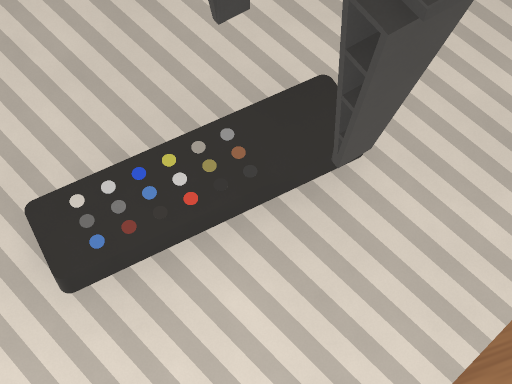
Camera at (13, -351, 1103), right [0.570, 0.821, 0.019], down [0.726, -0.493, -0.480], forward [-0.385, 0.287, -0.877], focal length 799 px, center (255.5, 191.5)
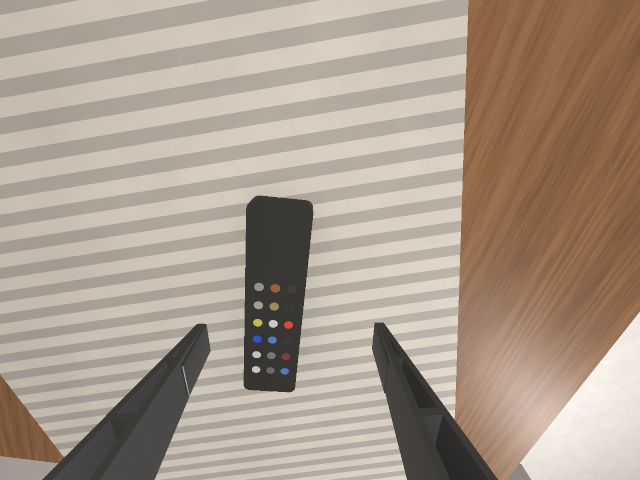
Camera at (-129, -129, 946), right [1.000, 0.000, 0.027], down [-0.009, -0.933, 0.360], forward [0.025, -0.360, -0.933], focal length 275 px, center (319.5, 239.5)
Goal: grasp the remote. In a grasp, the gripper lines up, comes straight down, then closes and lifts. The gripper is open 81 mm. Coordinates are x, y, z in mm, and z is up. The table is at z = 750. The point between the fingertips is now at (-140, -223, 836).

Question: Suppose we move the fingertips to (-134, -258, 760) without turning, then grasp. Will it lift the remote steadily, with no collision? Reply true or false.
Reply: false
